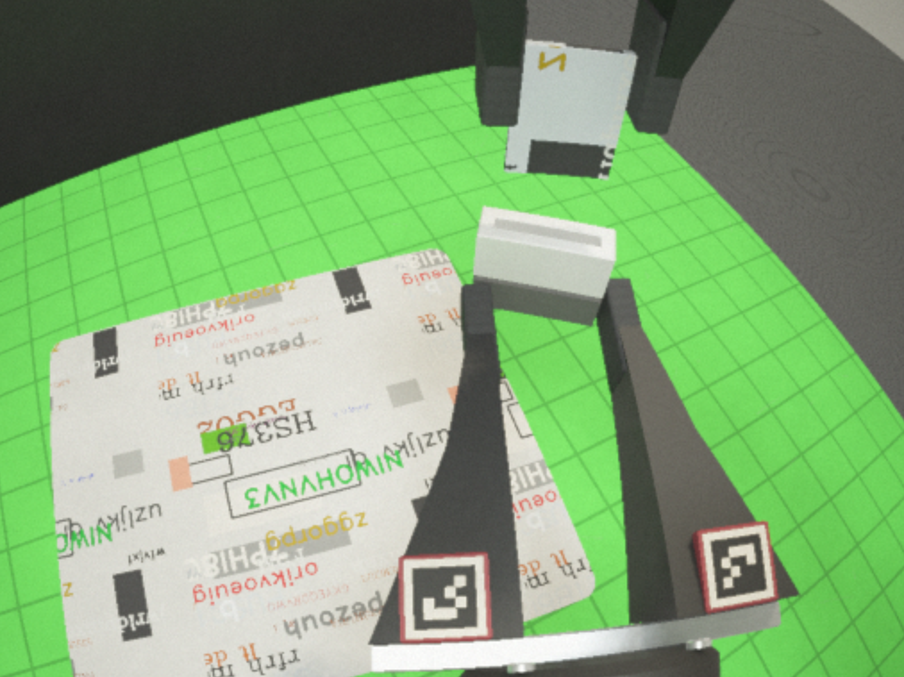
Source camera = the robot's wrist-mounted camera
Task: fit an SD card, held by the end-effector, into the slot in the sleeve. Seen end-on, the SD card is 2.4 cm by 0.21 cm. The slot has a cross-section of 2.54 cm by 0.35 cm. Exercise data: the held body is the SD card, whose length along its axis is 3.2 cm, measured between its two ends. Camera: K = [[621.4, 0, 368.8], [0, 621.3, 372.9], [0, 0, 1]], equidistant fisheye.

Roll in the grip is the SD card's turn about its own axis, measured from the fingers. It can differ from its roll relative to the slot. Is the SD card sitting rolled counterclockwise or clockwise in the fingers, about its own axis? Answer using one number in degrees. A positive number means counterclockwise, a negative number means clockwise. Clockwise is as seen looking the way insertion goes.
-3

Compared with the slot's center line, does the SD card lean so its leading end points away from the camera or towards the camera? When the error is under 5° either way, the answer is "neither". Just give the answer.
neither

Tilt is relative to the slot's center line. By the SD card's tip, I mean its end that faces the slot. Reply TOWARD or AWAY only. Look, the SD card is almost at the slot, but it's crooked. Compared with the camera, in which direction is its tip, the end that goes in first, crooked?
TOWARD

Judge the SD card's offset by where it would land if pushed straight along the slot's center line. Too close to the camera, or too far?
Too far.

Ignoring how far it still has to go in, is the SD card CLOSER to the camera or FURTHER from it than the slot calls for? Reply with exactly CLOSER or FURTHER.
FURTHER

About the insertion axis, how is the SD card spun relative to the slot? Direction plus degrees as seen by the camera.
CCW 10°

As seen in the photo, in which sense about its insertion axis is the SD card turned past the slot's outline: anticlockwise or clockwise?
anticlockwise

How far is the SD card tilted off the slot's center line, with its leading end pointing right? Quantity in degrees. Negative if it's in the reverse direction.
0

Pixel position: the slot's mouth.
[548, 231]

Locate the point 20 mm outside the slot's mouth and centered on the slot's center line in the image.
[561, 163]

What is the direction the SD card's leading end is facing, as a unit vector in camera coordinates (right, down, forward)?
[0.05, 0.57, 0.82]

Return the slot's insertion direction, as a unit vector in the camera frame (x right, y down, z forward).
[0.07, 0.54, 0.84]

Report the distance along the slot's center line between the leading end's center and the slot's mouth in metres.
0.0121 m

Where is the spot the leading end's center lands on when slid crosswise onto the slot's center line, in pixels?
[556, 191]

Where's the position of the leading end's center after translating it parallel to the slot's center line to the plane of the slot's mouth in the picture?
[548, 212]
